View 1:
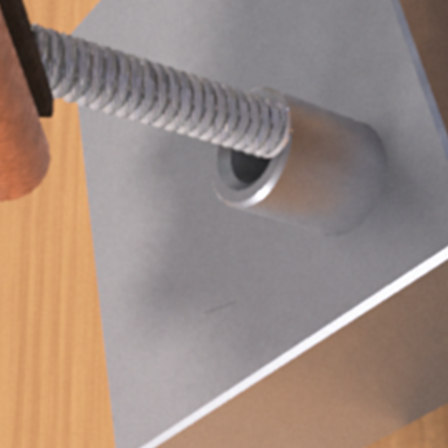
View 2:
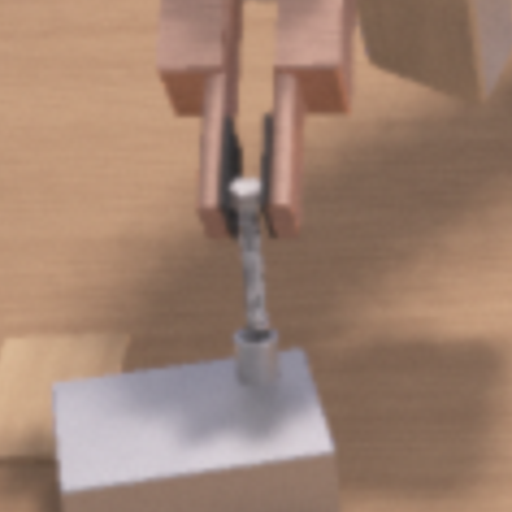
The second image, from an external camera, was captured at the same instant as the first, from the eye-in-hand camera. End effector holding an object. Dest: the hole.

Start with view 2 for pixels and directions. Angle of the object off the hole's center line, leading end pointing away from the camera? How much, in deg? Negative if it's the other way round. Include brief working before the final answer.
If it were straight, the object would be seen about 62° from end-on
It's seen about 61° from end-on
Its tail end leans 62 - 61 = 1° nearer to the camera, so its leading end points further from the camera
Answer: 1
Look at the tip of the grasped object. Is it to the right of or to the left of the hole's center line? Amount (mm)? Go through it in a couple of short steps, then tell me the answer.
Leading end at (256, 326), hole at (254, 335)
Gap along the axis ≈ 0.2 mm
Pushed straight in, it lands at (257, 327)
Its miss has a component of 2.9 px to the right
Scale that way ≈ 4.01 px/mm
Offset = 2.9 / 4.01 = 0.7 mm
Answer: 0.7 mm right
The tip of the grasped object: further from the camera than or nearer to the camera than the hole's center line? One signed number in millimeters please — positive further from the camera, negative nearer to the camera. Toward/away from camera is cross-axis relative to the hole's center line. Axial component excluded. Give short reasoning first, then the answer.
View 2: leading end at (256, 326), hole at (254, 335)
View 1: leading end at (274, 130), hole at (246, 145)
Let g be the gap along the axis, d the offset away from view 2's camera, and s the offset to the right in view 2
s ≈ 0.7 mm
In view 2 it looks 2.0 mm out along the axis: 0.88 g + 0.47 d = 2.0
In view 1 it looks -1.8 mm out along the axis: 0.8 g - 0.45 d - 0.39 s = -1.8
Solving: g = 0.2 mm, d = 3.8 mm
Answer: 3.8
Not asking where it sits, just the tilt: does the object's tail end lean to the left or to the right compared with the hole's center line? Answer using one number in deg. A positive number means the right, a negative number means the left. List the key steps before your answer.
Leading end at (256, 326)
30 mm back along its center line: (249, 220)
If it were straight, that would be at (245, 219)
The difference has a component of 3.5 px to the right
At about 4.11 px/mm, that's 3.5 / 4.11 = 0.9 mm
Its tail end leans asin(0.9 / 30) = 2° that way, so its leading end points to the left
Answer: 2
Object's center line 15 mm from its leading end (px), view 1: (126, 85)
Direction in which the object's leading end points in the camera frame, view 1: [0.79, 0.22, 0.58]
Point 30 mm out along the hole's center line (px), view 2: (243, 227)
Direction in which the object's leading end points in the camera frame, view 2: [-0.01, 0.86, 0.51]
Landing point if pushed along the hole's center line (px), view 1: (276, 131)
